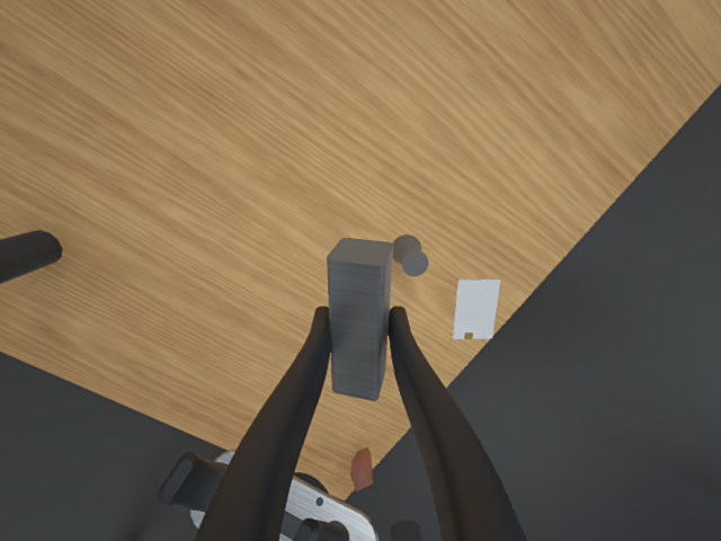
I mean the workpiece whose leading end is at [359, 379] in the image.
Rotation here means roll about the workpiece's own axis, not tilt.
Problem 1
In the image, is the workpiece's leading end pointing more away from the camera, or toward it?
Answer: away
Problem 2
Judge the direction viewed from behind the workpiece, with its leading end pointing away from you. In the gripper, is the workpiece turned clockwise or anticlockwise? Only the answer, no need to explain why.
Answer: clockwise
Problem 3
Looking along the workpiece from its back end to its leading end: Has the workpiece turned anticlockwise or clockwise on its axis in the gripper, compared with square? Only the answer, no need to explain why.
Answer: clockwise
